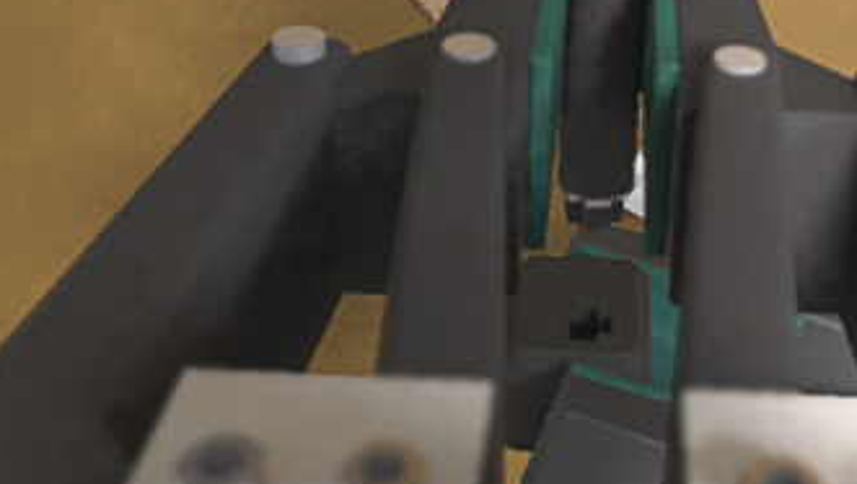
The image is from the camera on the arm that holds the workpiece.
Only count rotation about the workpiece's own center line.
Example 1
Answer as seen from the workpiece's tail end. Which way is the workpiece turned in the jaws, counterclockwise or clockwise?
Counterclockwise

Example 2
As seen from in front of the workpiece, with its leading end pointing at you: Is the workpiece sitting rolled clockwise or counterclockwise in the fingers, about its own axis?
Clockwise

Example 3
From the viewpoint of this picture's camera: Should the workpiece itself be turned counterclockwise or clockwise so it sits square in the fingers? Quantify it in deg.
10° clockwise

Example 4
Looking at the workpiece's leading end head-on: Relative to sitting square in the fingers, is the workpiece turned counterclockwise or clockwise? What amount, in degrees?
10° clockwise
